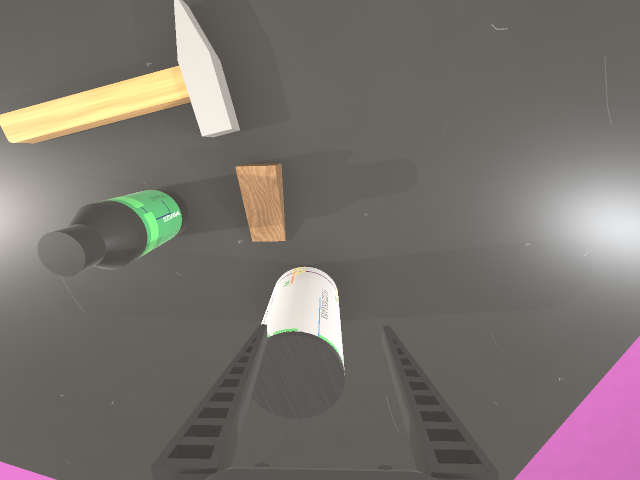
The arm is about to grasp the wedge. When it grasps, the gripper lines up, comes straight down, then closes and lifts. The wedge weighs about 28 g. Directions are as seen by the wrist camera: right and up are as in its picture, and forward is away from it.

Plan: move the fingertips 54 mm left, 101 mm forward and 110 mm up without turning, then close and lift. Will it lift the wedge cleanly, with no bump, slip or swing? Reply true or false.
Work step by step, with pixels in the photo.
Open fingertips: (225, 173) and (298, 173)
Their height above the table: 12 mm
Way in: clear.
The fingers overlap it by 23 mm from their tips.
Width at the pads: 32 mm
Once gripped, the pads press on it head-on.
Weight: about 28 g
Center of mass: (263, 194), 18 mm horizontally from the middle of where it's gripped
The pads can hold that.
Answer: true

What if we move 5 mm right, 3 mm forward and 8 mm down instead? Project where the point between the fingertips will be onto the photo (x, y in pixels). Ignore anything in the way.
(333, 345)

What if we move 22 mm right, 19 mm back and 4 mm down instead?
(369, 352)

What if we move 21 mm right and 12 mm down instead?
(362, 354)

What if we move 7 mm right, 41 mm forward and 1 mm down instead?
(333, 316)
